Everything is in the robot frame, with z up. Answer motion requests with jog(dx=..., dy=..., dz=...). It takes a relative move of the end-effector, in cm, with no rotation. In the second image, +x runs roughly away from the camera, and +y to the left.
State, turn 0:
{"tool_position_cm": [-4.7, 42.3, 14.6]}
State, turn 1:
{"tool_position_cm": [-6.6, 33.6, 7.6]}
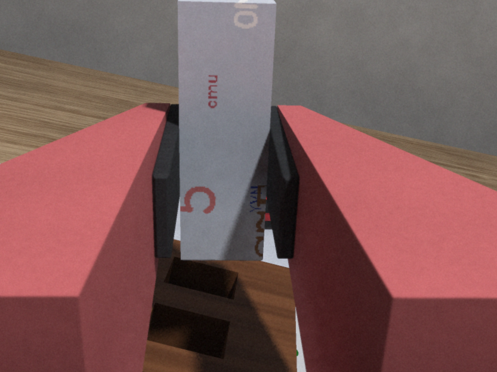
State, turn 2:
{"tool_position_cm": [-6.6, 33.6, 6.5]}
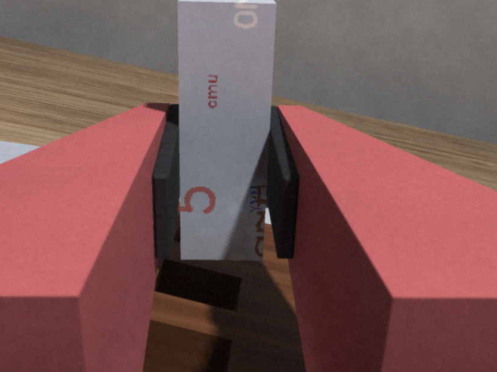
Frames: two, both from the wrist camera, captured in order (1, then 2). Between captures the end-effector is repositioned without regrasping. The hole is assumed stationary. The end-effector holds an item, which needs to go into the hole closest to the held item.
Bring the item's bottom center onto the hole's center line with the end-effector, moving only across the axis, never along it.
jog(dx=-0.3, dy=0.3, dz=0.0)
